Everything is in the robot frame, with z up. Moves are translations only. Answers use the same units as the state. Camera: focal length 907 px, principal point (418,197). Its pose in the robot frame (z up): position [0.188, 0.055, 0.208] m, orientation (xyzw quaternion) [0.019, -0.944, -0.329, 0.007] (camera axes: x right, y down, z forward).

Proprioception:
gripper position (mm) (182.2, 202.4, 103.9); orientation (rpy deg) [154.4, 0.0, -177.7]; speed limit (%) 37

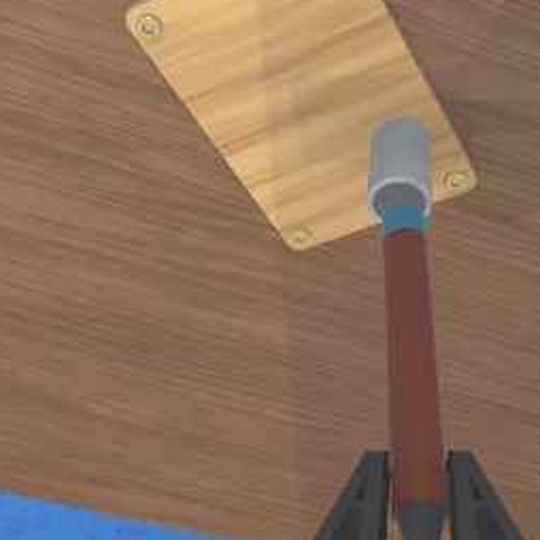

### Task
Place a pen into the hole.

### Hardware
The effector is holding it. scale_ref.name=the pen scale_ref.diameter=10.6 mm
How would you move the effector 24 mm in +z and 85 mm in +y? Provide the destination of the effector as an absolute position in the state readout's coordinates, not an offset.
(182.2, 287.4, 127.9)
